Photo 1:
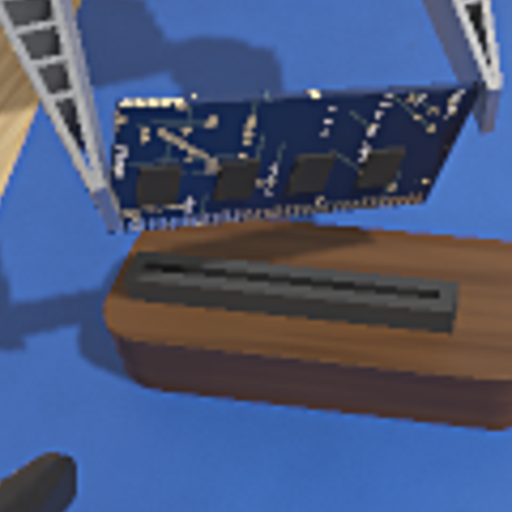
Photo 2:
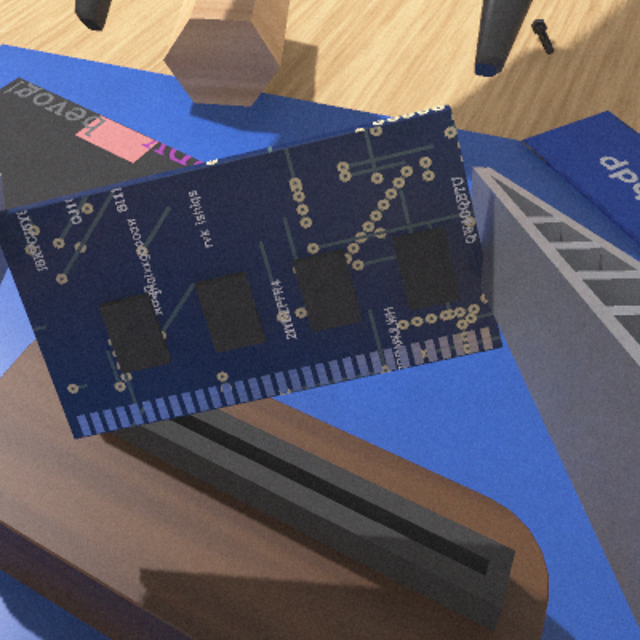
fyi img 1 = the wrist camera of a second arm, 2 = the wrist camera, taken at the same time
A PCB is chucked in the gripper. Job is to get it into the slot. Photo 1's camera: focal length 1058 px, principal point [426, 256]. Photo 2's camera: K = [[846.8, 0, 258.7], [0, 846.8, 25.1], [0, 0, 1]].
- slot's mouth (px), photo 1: [288, 280]
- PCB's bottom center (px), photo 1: [275, 214]
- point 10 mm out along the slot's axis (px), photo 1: [281, 247]
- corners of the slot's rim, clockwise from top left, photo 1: [147, 262], [438, 291], [436, 299], [143, 270]
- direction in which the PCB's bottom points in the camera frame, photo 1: [-0.28, 0.51, 0.81]
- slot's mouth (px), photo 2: [283, 467]
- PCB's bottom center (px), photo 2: [284, 391]
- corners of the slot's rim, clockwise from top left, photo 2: [120, 380], [486, 558], [482, 574], [112, 391]
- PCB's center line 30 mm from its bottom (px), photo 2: [231, 211]
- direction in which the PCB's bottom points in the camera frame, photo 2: [0.25, 0.93, 0.26]
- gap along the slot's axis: 19 mm
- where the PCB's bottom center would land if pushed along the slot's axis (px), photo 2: [282, 467]
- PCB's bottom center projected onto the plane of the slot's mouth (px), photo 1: [289, 280]
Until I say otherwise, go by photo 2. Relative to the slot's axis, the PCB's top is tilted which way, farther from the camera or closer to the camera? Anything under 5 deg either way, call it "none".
farther
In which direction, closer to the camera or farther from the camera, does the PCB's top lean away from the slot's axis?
farther
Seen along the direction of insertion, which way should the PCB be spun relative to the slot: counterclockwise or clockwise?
It should be spun clockwise.
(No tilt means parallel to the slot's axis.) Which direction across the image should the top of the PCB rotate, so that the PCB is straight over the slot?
Right
